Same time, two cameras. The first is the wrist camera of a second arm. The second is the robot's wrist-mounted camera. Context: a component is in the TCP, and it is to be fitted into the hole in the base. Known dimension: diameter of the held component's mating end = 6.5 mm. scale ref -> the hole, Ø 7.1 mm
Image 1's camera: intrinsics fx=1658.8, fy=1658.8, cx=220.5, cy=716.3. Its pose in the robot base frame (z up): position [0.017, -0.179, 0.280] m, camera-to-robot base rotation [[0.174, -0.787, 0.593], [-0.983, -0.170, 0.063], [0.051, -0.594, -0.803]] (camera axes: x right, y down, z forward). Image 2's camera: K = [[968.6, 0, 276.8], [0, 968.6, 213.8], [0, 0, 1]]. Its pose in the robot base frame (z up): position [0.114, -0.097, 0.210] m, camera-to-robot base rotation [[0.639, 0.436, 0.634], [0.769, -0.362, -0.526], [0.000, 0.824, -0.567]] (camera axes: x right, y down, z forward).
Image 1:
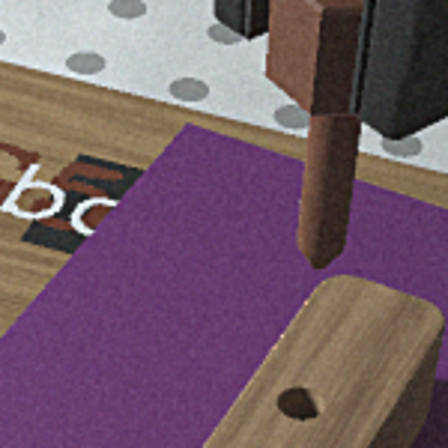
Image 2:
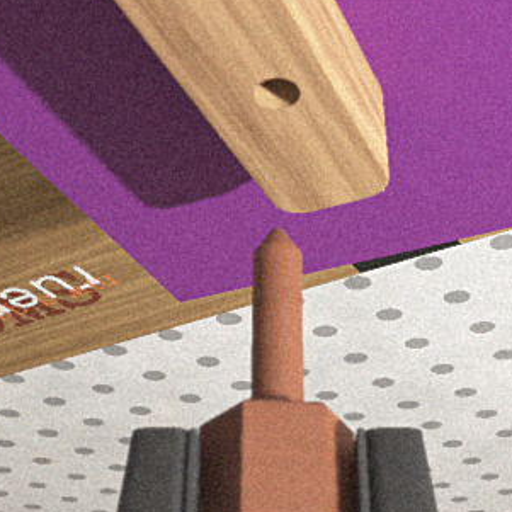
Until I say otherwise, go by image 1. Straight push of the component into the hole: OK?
Yes. It's lined up and straight, so guide it straight in.
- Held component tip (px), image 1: x=318, y=267
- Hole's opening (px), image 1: x=300, y=403
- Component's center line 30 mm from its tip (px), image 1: x=342, y=63
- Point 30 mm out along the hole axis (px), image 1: x=320, y=233
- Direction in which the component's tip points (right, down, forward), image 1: [-0.05, 0.59, 0.80]
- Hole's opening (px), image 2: x=277, y=93
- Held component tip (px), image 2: x=277, y=231
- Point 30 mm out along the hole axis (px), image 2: x=277, y=264
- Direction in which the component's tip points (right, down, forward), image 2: [0.00, -0.82, 0.57]
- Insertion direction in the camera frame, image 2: [0.00, -0.82, 0.57]
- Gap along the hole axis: 24.5 mm
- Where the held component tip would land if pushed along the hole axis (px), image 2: x=277, y=94
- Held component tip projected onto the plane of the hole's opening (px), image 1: x=301, y=402
